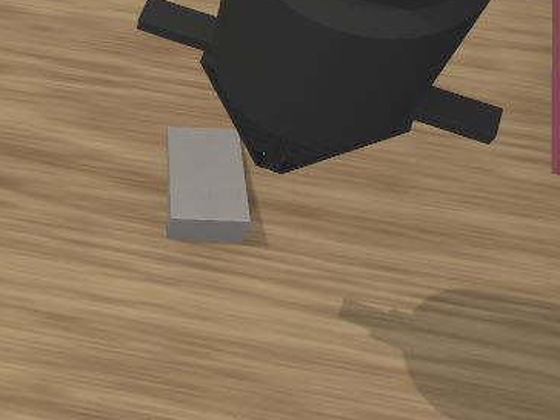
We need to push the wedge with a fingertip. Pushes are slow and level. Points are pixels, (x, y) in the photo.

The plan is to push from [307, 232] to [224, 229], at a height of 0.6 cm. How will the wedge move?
It slides, and turns clockwise by about 25° (seen from above).
